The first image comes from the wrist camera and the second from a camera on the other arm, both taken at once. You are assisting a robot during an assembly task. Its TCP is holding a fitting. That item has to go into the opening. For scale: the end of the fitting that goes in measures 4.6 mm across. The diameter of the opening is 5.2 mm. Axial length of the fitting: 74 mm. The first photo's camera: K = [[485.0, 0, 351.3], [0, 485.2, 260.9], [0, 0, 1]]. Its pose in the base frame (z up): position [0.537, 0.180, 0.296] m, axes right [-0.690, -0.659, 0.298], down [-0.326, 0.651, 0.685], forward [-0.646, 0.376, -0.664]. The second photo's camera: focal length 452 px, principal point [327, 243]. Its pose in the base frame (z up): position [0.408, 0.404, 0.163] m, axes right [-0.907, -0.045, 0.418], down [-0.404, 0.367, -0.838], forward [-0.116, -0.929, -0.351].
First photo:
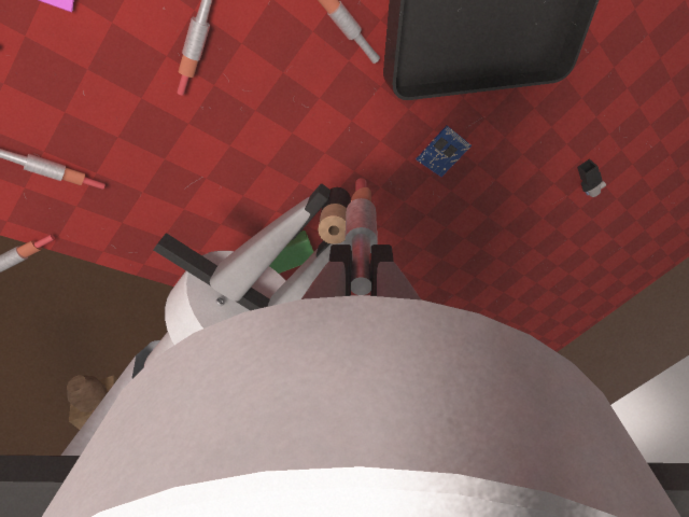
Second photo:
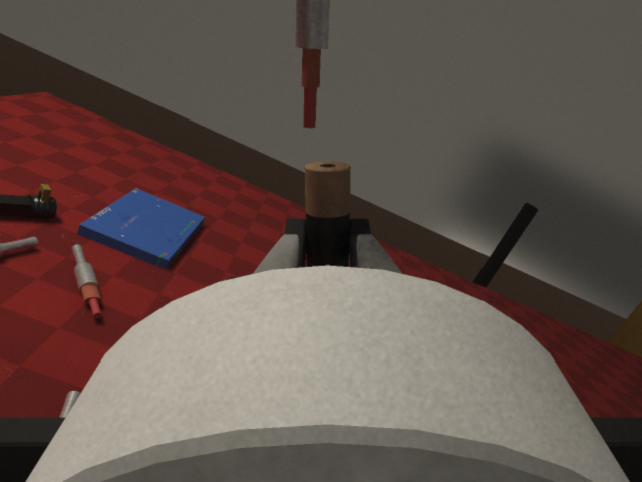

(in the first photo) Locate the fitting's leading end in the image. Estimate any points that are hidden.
[361, 182]
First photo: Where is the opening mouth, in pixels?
[333, 230]
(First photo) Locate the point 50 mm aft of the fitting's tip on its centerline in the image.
[361, 244]
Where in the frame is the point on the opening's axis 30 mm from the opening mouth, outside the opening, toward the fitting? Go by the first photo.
[330, 261]
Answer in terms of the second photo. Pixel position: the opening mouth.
[327, 165]
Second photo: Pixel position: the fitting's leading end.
[309, 126]
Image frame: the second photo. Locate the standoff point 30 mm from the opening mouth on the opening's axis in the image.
[327, 63]
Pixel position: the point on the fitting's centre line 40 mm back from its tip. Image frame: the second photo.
[313, 3]
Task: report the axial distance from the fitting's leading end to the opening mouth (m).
0.0084 m
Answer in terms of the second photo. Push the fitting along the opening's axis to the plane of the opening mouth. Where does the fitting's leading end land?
[309, 149]
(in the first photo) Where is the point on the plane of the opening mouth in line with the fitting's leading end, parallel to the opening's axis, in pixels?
[361, 176]
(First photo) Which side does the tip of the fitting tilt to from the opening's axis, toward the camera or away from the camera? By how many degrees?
Toward, 4.2°
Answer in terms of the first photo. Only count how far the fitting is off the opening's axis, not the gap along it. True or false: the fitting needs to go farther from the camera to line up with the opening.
True
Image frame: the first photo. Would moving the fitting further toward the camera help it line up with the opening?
No
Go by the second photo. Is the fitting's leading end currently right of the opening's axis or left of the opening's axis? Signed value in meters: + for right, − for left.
-0.0062
